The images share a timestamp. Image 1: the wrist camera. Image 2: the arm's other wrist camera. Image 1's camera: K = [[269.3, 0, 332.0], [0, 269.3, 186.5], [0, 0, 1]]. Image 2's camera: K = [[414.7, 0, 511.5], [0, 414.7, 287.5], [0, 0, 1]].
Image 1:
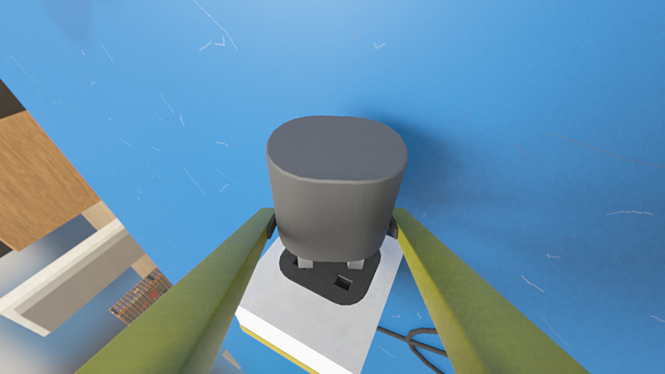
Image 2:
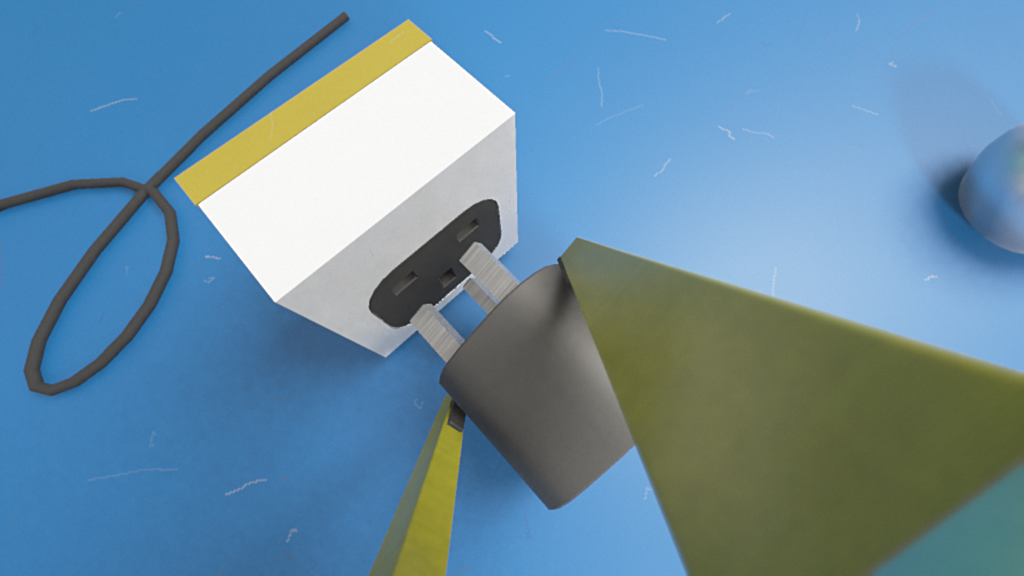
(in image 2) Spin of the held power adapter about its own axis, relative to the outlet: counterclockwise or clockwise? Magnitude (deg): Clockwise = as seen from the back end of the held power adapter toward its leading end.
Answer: 27° counterclockwise
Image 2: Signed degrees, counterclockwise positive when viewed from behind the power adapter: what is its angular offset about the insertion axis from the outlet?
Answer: +27
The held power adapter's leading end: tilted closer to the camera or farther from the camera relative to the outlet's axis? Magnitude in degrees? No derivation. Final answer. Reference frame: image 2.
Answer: 0°
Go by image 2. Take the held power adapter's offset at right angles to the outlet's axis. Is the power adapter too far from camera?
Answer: Yes
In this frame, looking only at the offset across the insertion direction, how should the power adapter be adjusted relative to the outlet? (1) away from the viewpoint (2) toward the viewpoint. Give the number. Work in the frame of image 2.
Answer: 2
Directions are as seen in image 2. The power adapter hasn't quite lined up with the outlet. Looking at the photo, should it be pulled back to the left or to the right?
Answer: It should be pulled back to the left.
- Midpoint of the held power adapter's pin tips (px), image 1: (330, 247)
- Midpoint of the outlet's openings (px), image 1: (331, 256)
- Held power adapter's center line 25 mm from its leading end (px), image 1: (332, 212)
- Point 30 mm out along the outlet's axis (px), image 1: (333, 216)
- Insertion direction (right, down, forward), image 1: [-0.04, 0.72, 0.69]
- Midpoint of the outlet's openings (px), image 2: (443, 268)
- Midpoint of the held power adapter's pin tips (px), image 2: (460, 281)
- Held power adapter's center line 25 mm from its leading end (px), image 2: (520, 344)
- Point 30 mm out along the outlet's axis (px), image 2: (515, 344)
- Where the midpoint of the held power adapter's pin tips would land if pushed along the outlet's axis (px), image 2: (446, 267)
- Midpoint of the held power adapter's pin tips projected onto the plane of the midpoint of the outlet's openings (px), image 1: (330, 253)
